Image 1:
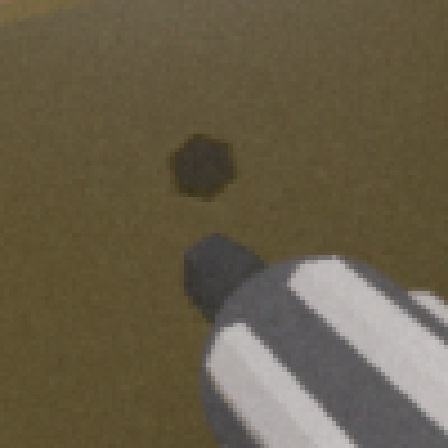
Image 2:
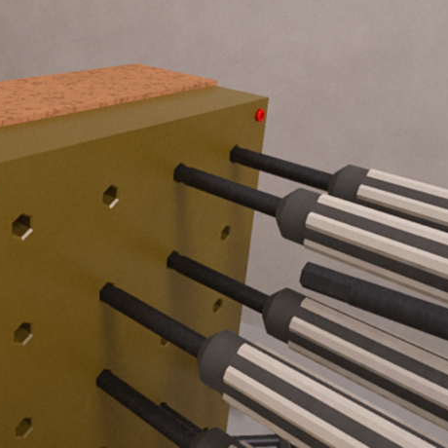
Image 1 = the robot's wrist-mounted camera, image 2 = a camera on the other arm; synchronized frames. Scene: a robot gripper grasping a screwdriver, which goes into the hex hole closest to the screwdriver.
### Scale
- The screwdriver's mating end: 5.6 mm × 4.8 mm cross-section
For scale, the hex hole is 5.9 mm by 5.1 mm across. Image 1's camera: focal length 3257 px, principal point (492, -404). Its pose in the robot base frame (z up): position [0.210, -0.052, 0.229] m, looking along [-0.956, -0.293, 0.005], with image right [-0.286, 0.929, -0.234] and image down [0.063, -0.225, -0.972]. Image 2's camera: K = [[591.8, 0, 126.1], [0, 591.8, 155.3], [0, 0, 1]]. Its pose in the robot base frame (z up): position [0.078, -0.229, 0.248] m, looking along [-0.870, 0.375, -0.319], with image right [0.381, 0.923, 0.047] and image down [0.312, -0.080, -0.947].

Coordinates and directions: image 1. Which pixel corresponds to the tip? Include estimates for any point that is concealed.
(215, 269)

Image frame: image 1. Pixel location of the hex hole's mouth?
(203, 171)

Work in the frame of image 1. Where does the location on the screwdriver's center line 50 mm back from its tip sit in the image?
(330, 389)

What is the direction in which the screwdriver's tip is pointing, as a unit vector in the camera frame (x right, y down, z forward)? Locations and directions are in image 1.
[-0.22, 0.06, 0.97]

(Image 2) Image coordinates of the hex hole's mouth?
(111, 196)

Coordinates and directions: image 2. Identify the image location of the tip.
(303, 273)

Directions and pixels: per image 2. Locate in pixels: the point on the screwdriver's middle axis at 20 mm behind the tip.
(407, 310)

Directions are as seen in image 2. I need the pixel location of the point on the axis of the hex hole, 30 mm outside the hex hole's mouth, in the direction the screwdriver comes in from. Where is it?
(200, 234)

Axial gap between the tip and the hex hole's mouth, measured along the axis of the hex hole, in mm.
56.5 mm

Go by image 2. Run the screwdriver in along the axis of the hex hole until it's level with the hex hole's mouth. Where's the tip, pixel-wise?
(111, 192)

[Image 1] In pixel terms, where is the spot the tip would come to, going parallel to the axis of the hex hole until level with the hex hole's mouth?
(203, 159)

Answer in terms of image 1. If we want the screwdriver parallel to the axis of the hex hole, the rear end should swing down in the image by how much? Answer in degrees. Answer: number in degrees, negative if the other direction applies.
2

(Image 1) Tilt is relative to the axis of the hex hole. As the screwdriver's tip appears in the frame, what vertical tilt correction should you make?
Tip tilted up

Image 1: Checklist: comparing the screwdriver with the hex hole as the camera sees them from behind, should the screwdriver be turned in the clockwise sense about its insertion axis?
No

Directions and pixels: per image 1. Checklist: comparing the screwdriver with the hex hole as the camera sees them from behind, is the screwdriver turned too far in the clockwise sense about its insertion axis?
Yes

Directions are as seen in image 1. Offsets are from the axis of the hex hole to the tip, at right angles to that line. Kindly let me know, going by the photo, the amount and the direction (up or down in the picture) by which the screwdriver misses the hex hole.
Up, 1.1 mm

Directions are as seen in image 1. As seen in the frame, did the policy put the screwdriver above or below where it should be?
Above

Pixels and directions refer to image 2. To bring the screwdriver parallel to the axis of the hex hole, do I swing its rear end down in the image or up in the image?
down
